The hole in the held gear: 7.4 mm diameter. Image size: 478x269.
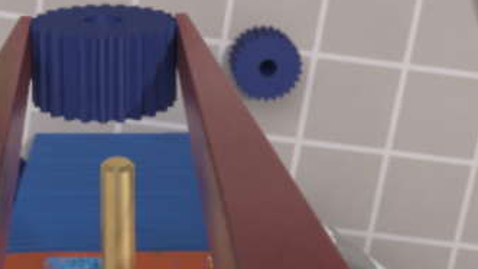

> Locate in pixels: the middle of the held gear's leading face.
(104, 97)
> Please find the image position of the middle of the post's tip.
(117, 161)
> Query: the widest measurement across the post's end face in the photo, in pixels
25 px
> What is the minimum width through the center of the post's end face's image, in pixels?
10 px
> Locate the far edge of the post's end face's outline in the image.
(117, 156)
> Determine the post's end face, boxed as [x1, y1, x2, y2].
[105, 157, 130, 167]
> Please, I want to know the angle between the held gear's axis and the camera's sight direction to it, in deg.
71.0°
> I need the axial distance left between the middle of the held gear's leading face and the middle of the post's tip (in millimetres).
14.0 mm
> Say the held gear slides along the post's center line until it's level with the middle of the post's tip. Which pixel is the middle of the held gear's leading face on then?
(105, 165)
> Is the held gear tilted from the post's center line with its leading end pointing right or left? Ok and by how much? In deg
0.0°
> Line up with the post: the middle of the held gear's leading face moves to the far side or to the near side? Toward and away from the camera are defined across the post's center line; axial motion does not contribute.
far side
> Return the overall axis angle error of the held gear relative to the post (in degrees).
0.0°
